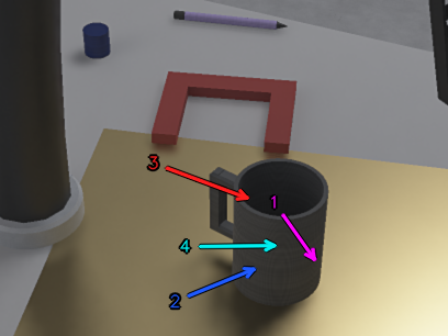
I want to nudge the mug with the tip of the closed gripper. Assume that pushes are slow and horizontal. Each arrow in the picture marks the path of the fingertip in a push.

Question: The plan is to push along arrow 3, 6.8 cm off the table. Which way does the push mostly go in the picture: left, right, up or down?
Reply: right

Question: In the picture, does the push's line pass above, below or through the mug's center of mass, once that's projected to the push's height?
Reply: Through it

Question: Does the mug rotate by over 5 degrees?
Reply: No.
